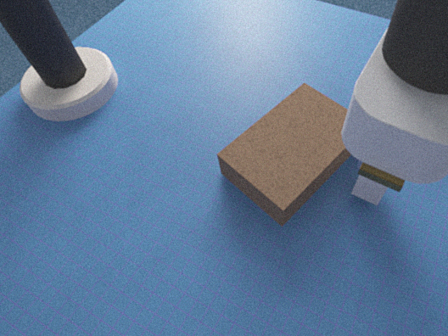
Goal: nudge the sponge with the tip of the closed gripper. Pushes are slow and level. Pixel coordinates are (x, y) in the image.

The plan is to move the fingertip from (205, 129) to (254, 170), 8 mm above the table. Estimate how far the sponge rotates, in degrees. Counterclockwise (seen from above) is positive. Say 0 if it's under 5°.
24
